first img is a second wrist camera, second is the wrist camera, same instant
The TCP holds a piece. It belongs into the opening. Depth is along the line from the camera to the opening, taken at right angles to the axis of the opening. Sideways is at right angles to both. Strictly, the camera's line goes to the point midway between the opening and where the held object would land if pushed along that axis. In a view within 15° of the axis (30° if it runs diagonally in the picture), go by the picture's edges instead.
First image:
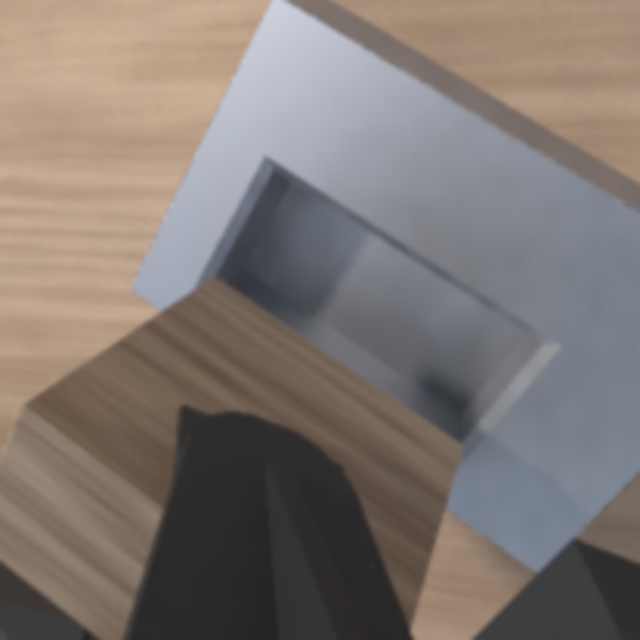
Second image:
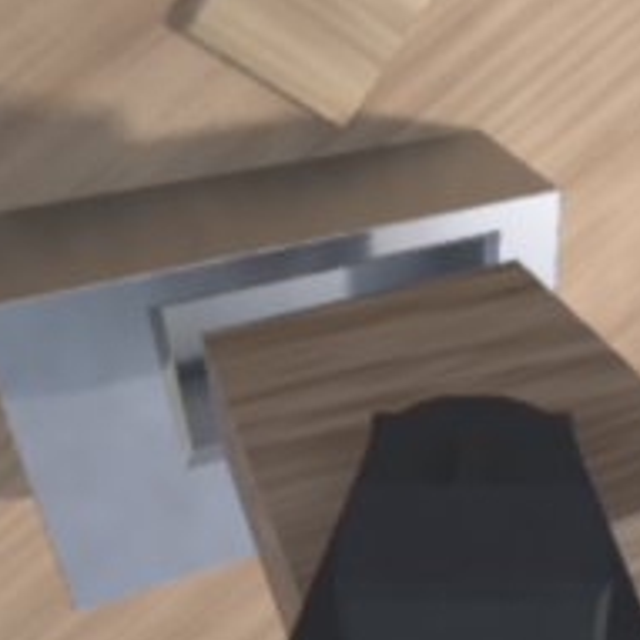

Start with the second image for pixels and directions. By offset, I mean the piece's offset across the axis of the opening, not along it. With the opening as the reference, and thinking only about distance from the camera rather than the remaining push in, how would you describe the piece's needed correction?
Further from the camera
